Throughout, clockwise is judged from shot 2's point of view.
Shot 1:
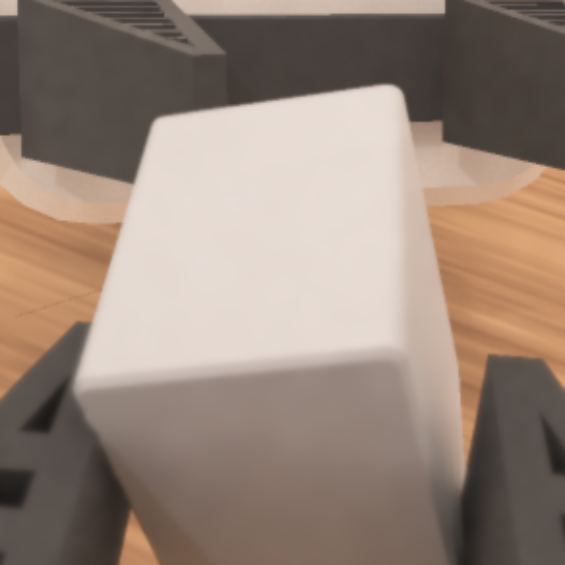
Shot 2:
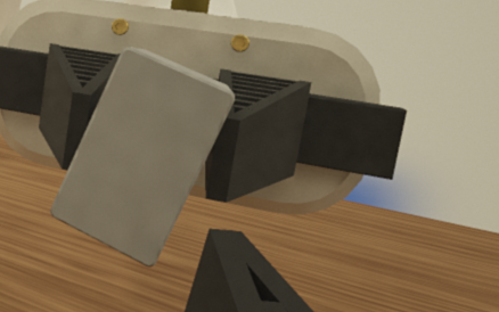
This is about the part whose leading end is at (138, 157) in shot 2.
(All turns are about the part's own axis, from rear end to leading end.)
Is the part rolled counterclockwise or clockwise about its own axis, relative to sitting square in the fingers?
clockwise

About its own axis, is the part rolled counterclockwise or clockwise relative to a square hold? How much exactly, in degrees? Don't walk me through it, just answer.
15.4 degrees clockwise
